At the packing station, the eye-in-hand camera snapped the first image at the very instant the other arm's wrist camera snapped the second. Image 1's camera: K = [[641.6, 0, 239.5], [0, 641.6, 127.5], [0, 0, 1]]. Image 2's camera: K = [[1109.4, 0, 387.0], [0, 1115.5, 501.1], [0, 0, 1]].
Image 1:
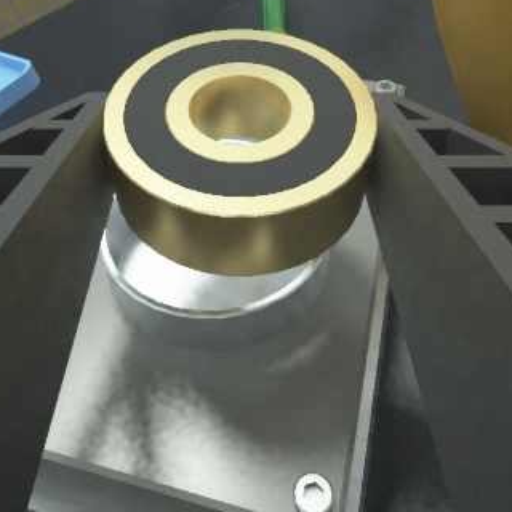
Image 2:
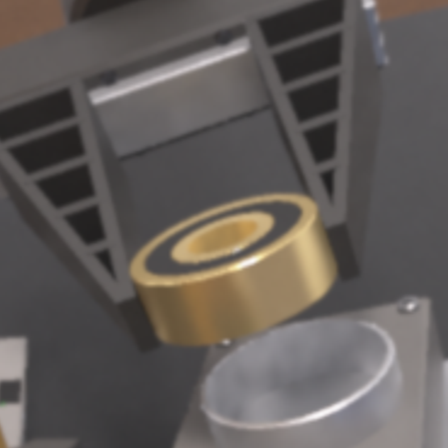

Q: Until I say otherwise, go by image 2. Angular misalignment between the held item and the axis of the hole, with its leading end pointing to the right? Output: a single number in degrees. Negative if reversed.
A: +2
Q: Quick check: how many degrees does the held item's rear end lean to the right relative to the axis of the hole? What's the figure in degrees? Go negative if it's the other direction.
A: -2
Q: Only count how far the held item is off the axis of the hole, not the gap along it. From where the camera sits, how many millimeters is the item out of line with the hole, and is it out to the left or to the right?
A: 6.2 mm, to the left
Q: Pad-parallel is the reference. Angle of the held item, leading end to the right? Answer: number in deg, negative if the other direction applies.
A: 0
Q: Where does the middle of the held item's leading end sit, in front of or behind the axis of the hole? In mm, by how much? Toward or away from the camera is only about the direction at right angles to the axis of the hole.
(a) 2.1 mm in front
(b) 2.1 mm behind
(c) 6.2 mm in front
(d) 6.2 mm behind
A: d
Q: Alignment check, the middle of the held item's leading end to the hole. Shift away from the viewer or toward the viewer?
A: toward
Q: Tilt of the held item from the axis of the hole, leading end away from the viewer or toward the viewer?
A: toward
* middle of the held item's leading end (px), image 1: (240, 170)
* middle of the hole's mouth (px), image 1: (214, 215)
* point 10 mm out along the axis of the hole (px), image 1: (211, 183)
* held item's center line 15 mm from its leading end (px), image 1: (240, 111)
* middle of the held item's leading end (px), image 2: (245, 296)
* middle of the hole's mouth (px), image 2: (295, 369)
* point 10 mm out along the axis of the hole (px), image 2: (284, 334)
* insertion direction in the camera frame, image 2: [0.23, 0.78, 0.58]
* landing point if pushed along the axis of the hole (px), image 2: (268, 365)
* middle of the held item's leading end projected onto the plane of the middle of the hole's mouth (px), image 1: (243, 237)
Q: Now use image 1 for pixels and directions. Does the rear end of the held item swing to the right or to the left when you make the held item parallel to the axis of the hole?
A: left
